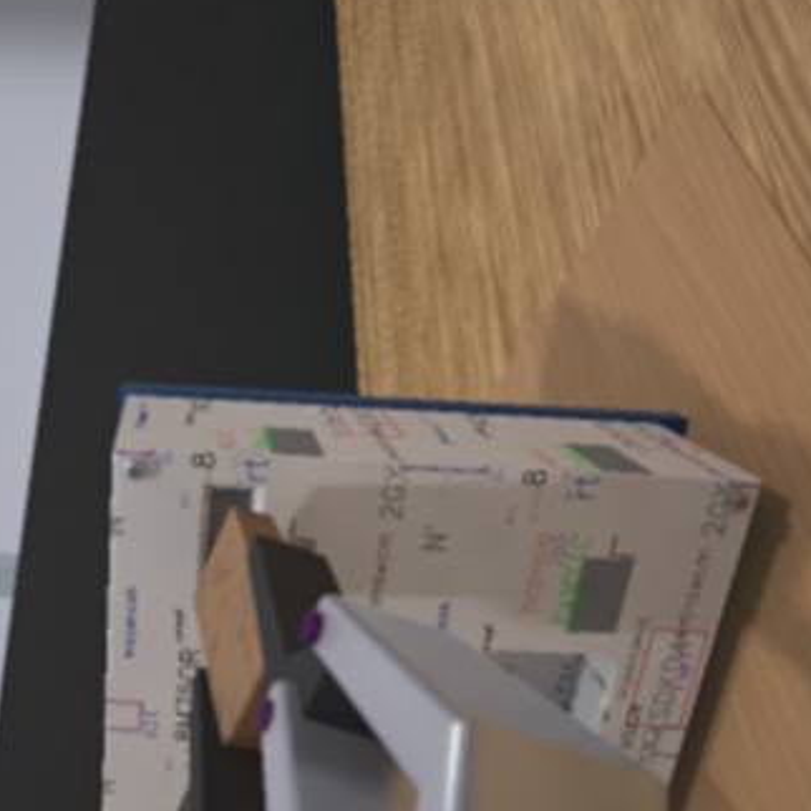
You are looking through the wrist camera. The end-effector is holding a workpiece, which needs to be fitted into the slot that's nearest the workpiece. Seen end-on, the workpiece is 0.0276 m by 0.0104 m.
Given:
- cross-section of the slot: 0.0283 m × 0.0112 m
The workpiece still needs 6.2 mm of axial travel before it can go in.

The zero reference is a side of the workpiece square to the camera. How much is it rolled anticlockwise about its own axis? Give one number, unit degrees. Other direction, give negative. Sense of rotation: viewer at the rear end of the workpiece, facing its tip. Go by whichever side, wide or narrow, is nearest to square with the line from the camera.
-35.8
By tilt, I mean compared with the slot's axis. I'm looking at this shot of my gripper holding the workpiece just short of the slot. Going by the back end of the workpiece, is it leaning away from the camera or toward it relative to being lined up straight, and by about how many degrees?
Away from the camera, 7.4°
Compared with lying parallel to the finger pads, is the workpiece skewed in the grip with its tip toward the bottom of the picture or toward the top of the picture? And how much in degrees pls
3.7° up
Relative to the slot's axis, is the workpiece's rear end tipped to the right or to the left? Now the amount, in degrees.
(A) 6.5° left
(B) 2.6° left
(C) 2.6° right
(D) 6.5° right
D
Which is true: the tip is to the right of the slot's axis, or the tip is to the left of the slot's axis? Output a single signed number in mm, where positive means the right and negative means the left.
0.2
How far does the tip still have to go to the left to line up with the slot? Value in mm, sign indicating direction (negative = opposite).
0.2
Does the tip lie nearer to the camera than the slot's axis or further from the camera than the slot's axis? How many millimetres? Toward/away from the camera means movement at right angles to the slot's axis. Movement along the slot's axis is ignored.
0.2 mm further
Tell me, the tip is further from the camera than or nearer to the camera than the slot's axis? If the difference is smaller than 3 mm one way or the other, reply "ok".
ok
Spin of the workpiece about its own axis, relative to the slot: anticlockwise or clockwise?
Clockwise
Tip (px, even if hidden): (231, 555)
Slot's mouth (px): (229, 542)
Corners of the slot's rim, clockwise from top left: (210, 489), (255, 492), (246, 592), (203, 590)
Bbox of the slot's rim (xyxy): [203, 489, 255, 592]
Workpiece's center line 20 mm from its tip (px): (247, 608)
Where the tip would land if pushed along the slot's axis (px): (229, 543)
